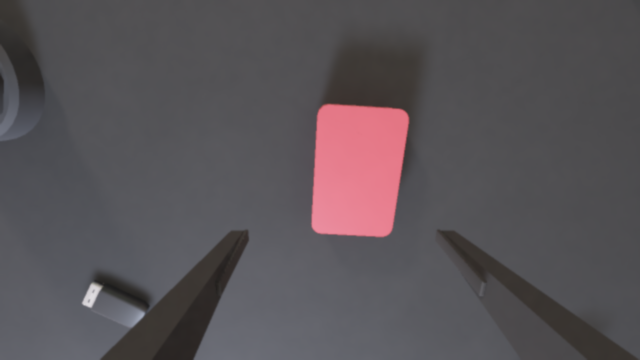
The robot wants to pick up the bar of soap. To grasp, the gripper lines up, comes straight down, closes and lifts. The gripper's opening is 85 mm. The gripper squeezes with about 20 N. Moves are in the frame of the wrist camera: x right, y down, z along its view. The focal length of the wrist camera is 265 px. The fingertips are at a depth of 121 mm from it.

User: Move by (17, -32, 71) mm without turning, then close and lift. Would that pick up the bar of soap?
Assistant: Yes.

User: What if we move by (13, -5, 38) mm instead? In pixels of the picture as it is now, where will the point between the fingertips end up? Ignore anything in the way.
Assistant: (359, 214)

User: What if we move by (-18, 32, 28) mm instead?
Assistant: (305, 282)

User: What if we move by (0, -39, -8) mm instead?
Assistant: (343, 146)

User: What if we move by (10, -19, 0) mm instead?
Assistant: (364, 193)

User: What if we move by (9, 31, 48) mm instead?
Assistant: (350, 268)

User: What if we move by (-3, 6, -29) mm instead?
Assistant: (339, 268)

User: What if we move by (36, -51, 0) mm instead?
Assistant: (421, 122)

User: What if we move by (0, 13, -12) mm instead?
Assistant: (344, 272)
